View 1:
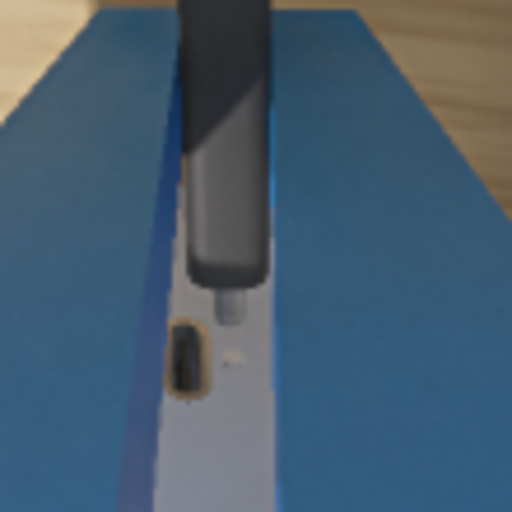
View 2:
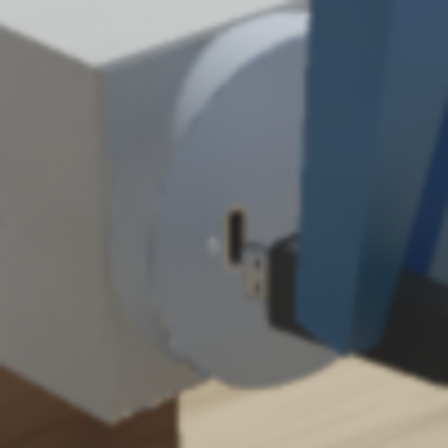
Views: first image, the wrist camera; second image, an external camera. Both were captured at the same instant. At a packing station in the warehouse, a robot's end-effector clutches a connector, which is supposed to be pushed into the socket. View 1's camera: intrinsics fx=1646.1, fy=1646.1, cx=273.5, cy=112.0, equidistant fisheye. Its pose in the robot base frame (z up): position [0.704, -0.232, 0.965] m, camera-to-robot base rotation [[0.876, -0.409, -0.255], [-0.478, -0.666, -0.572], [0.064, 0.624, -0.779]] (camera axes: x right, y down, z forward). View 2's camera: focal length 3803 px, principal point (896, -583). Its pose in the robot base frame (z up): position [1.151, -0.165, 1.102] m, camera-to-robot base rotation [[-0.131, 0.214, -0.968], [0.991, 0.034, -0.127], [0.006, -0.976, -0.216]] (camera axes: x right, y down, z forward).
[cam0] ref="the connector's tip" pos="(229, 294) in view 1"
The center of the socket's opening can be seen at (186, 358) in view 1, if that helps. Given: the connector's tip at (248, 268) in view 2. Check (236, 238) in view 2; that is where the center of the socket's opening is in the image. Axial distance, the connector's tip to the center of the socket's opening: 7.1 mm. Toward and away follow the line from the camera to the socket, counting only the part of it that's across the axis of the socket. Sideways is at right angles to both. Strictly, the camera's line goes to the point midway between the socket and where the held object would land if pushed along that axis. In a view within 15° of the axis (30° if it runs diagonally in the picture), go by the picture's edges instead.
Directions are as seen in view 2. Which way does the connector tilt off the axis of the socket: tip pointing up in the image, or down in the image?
Down
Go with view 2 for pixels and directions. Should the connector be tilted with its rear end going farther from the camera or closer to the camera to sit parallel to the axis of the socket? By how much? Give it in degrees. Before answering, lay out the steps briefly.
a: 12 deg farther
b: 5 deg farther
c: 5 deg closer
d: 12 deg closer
If it were straight, the connector would be seen about 43° from end-on
It's seen about 48° from end-on
Its rear end leans 48 - 43 = 5° farther from the camera, so its tip points closer to the camera
=> c
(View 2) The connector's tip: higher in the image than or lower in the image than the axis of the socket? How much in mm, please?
3.1 mm lower
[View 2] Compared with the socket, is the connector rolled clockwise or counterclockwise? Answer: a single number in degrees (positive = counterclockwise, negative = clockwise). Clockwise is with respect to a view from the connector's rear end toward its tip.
-3
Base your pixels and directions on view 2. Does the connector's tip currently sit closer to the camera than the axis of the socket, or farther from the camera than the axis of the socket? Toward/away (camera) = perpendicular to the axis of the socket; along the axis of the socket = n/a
Closer
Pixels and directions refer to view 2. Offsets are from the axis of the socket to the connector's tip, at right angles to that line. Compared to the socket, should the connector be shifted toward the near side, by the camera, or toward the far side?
Toward the far side, 1.8 mm.
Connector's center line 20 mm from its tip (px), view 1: (227, 121)
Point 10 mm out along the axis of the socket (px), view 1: (195, 279)
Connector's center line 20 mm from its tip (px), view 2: (347, 302)
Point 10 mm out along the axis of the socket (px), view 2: (278, 258)
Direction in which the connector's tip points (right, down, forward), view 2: [-0.80, -0.11, 0.59]
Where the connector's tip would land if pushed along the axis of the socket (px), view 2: (218, 253)
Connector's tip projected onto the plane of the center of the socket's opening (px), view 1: (222, 349)
